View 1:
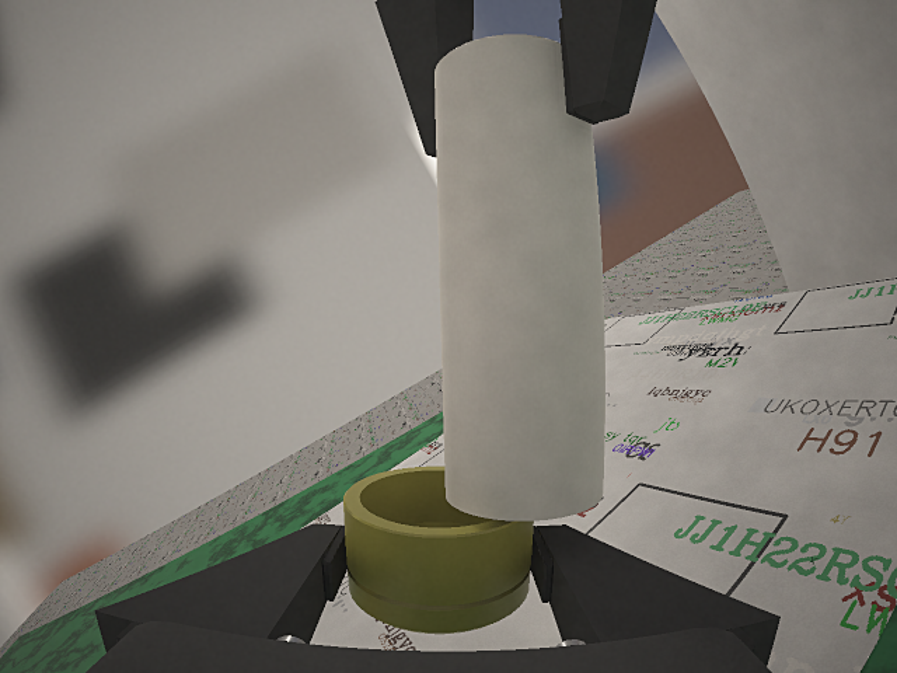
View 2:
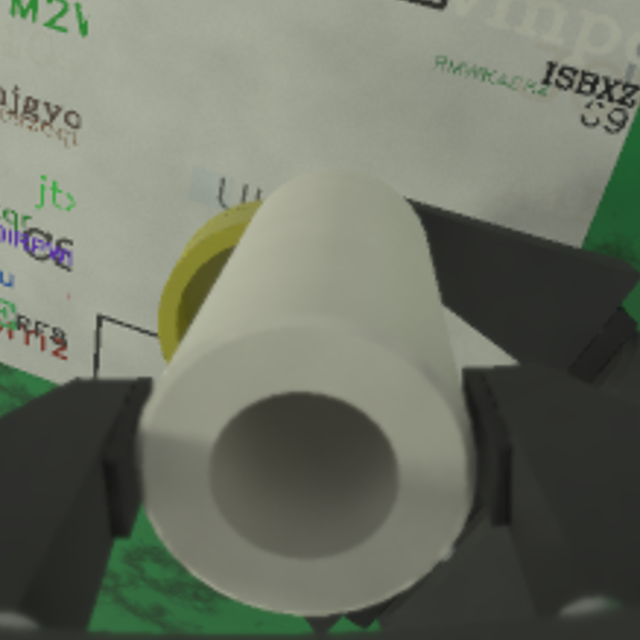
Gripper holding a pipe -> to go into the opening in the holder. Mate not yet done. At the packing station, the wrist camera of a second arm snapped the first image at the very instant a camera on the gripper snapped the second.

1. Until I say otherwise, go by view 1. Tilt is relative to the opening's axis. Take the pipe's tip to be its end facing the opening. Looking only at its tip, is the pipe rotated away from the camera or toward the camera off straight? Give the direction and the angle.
Toward the camera, 2°
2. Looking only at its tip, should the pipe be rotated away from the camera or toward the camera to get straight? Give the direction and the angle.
Away from the camera, 2°
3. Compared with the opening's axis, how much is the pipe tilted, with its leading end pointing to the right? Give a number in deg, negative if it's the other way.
2
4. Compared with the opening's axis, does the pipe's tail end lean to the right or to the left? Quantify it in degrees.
left, 2°
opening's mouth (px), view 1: (439, 494)
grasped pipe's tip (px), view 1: (524, 492)
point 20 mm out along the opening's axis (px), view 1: (439, 408)
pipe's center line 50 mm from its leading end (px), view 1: (520, 265)
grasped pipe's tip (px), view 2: (335, 260)
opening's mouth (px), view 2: (268, 328)
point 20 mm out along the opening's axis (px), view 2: (263, 362)
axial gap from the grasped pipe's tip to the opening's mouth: 1 mm
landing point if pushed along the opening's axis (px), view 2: (335, 259)
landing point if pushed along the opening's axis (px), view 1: (524, 496)
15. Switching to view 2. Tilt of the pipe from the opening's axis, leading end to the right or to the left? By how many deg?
right, 3°
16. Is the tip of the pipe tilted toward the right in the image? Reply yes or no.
yes
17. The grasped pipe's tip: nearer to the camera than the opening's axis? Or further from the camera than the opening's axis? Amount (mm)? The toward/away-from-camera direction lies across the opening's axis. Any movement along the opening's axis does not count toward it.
nearer, 14 mm
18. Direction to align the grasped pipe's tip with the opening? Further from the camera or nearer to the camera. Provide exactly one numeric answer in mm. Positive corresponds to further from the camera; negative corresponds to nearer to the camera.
14
